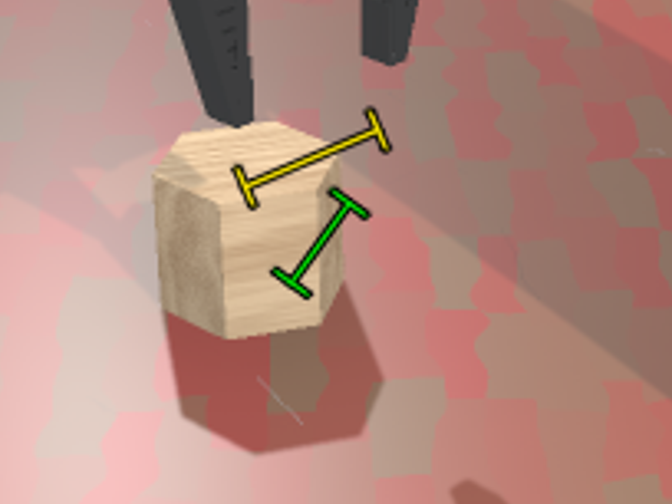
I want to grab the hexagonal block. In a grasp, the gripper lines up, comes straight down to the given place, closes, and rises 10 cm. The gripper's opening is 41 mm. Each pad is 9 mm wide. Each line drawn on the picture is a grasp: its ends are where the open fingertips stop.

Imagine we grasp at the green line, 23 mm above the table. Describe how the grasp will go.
A finger hits the hexagonal block on the way in.
